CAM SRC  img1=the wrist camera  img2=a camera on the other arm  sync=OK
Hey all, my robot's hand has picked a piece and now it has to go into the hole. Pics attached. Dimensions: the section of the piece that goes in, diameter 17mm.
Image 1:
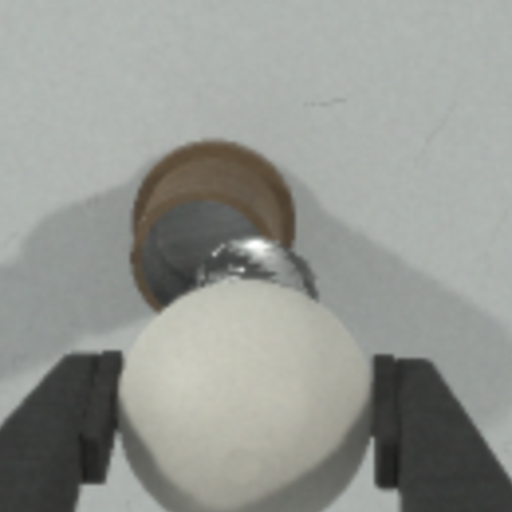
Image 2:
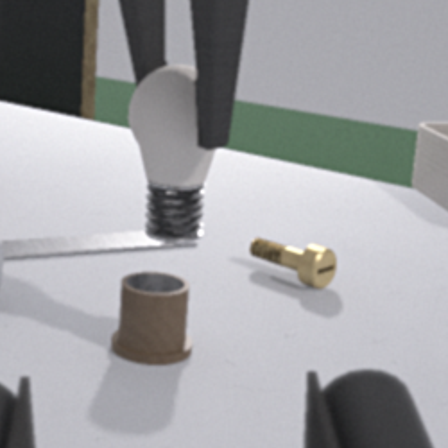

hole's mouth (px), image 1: (204, 261)
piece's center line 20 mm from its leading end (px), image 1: (250, 356)
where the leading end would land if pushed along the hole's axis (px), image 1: (261, 257)
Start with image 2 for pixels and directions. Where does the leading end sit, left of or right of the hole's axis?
right
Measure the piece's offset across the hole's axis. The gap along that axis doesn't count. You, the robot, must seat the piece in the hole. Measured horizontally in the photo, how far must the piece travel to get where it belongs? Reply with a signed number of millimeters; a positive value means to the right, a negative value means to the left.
-4.3 mm
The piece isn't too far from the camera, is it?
No, it isn't.
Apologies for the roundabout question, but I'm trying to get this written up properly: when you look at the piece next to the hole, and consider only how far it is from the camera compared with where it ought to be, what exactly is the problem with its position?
It's too close to the camera
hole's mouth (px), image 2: (155, 282)
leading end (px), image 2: (172, 235)
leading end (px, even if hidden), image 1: (255, 297)
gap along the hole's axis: 17.0 mm
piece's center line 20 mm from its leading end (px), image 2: (176, 167)
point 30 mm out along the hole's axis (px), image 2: (160, 185)
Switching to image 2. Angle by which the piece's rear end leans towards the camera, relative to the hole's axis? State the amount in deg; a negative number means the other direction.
2
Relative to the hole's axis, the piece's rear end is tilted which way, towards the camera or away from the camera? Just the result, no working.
towards
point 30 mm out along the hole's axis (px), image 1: (184, 336)
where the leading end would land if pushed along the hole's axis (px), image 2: (169, 291)
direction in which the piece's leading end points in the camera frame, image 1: [-0.01, -0.38, 0.93]
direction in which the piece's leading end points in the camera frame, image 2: [-0.03, 0.96, 0.26]
